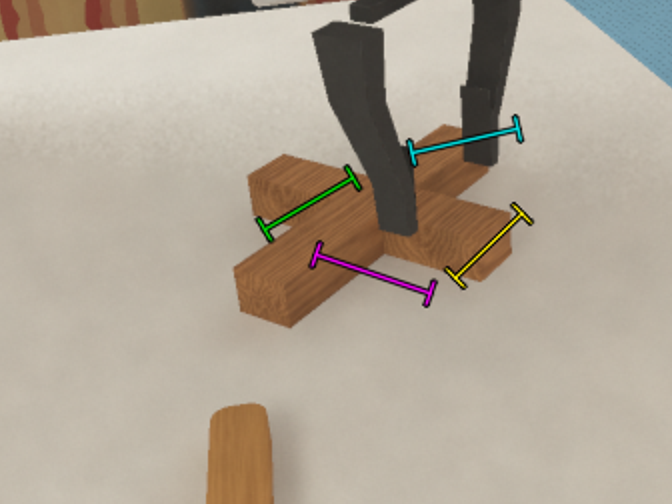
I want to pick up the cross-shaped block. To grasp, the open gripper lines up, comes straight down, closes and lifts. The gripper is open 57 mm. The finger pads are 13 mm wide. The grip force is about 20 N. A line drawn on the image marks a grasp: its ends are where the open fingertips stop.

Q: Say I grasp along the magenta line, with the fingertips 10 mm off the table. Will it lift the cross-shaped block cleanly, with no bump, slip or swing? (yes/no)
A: no
